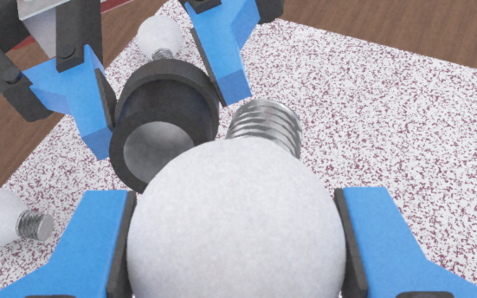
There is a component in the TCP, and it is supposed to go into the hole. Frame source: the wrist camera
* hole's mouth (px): [159, 154]
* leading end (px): [266, 129]
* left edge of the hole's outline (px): [123, 152]
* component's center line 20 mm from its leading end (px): [249, 195]
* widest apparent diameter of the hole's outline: 73 px
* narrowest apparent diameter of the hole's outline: 63 px
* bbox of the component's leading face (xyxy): [232, 97, 302, 159]
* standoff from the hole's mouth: 10 mm
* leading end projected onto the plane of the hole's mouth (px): [263, 106]
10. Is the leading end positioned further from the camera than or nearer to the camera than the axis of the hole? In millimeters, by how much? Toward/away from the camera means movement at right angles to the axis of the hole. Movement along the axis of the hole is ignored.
12 mm nearer
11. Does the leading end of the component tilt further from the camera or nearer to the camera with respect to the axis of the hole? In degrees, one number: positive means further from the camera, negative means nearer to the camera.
-4.9
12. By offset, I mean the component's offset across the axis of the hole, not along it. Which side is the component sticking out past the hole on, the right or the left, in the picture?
right
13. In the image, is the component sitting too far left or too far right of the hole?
Right
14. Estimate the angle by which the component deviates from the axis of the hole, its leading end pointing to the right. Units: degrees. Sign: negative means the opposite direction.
+10.9
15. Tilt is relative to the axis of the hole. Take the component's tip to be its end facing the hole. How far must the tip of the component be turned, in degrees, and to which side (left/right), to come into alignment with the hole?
10.9 degrees, left
